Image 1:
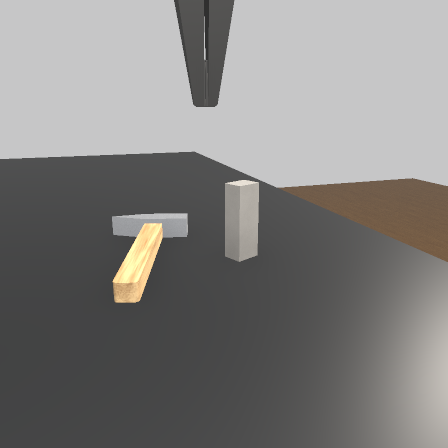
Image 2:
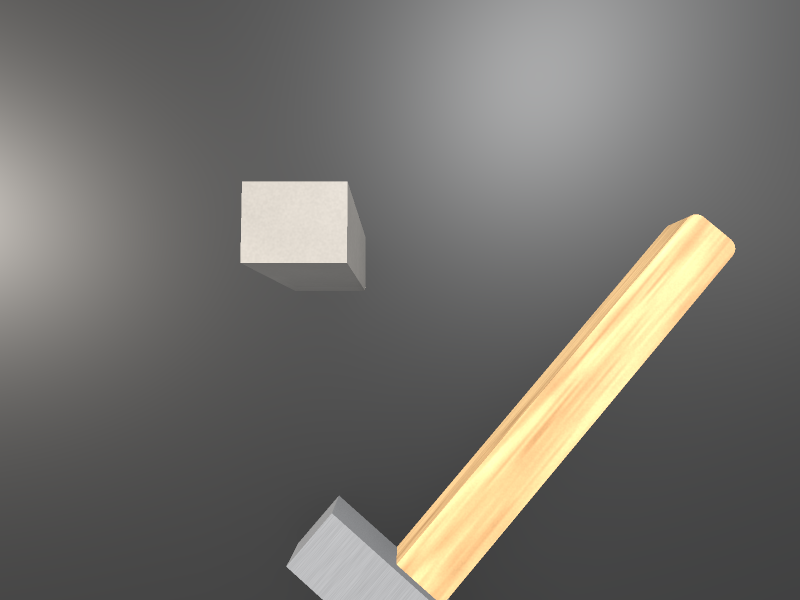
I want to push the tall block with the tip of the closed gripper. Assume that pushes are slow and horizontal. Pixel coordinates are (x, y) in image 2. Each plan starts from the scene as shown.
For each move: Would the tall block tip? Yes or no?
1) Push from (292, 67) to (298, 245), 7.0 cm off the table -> Yes
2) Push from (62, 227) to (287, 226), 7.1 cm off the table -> Yes
